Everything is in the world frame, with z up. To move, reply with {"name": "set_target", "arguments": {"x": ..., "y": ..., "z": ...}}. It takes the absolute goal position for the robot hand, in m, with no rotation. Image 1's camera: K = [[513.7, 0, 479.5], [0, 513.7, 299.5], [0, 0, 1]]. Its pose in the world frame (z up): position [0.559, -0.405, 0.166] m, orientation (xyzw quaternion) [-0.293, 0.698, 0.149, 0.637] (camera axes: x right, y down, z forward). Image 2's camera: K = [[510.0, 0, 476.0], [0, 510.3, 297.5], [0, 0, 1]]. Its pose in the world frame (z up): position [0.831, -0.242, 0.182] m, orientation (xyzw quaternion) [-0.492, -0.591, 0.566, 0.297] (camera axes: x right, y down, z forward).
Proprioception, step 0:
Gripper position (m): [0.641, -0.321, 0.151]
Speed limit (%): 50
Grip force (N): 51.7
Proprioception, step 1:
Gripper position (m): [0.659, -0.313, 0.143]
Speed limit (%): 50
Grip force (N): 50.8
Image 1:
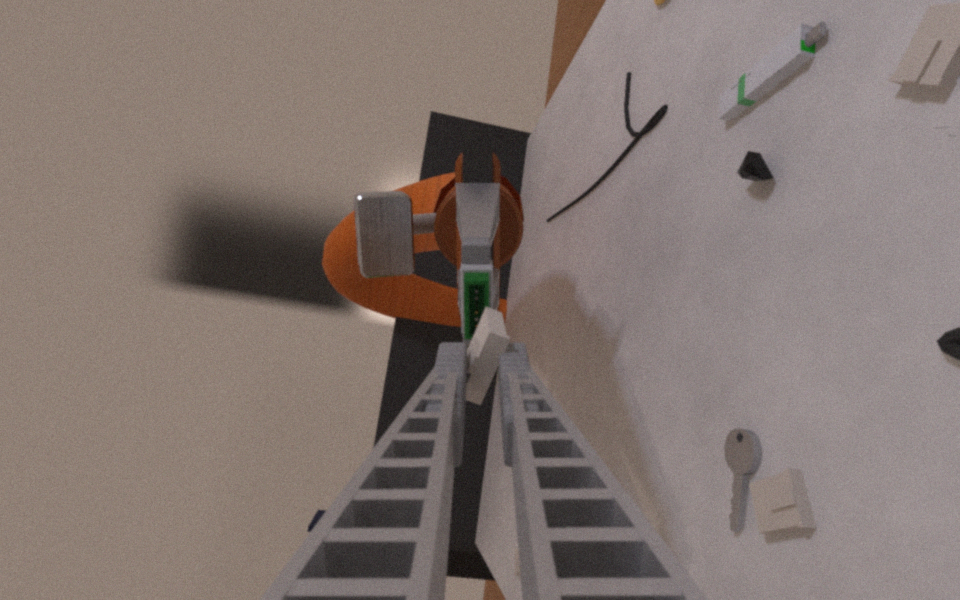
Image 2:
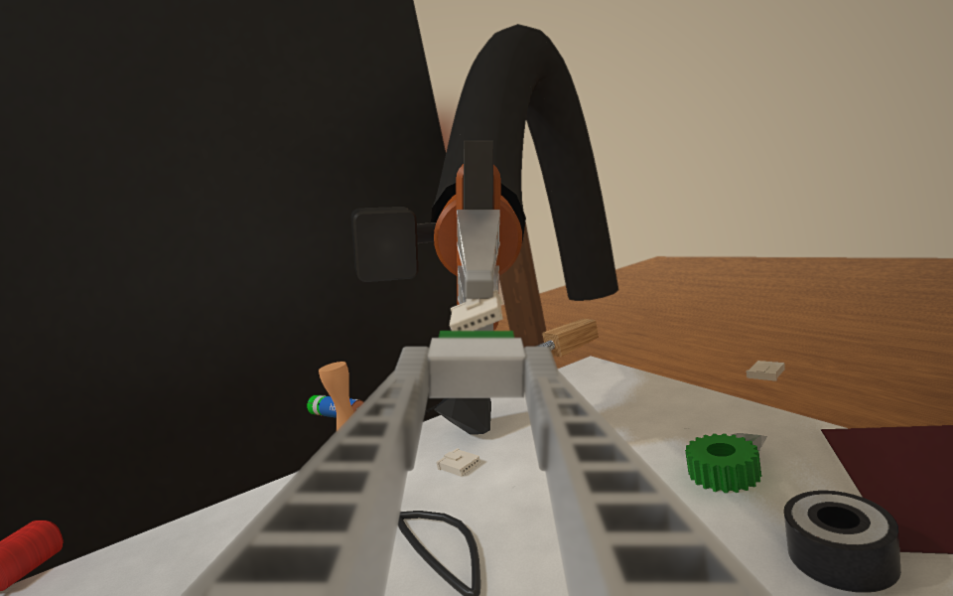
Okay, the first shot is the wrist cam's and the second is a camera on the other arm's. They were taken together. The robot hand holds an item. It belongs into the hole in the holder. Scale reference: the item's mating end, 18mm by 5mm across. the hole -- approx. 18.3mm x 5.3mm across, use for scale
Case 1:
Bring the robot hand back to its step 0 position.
{"name": "set_target", "arguments": {"x": 0.641, "y": -0.321, "z": 0.151}}
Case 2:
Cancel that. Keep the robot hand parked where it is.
{"name": "set_target", "arguments": {"x": 0.659, "y": -0.313, "z": 0.143}}
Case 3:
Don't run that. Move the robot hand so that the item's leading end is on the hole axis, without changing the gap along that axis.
{"name": "set_target", "arguments": {"x": 0.659, "y": -0.312, "z": 0.145}}
